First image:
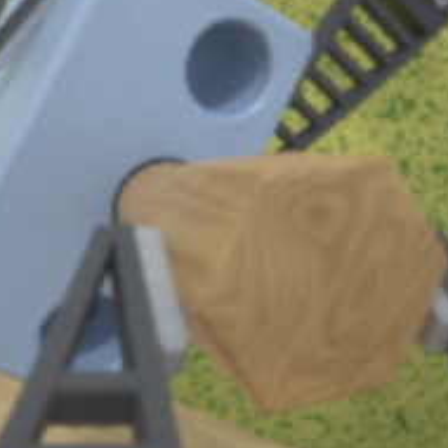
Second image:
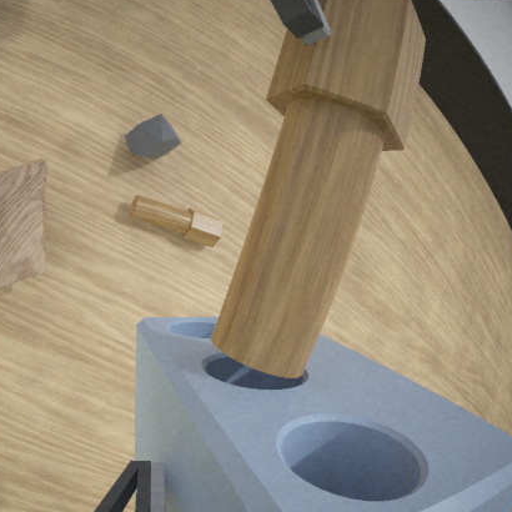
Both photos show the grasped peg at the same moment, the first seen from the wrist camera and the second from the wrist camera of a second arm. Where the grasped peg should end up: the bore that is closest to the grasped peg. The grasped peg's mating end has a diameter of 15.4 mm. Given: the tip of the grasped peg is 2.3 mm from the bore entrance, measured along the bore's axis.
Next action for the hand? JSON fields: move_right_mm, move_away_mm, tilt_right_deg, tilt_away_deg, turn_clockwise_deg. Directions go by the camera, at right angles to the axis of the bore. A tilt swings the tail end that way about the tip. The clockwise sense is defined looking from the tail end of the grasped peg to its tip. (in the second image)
{"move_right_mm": -0.1, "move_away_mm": 0.0, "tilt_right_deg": -15, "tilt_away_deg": -1, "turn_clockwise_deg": 0}
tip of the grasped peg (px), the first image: [165, 211]
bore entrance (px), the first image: [160, 207]
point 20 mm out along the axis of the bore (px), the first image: [214, 249]
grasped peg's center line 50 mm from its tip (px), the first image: [284, 266]
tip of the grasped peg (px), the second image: [257, 354]
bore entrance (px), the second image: [255, 368]
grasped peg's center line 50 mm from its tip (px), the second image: [352, 58]
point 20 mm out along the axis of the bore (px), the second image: [267, 238]
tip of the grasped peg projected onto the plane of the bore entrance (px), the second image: [255, 368]
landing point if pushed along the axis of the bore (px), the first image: [160, 207]
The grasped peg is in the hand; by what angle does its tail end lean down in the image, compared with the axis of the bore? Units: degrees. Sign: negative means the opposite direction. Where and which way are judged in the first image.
-12
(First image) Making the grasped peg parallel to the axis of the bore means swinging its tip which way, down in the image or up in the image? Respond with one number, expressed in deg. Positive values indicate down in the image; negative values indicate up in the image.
-12
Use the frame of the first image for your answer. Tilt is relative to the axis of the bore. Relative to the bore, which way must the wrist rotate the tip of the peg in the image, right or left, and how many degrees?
Left, 9 degrees
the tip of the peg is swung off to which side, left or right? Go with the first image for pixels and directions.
right
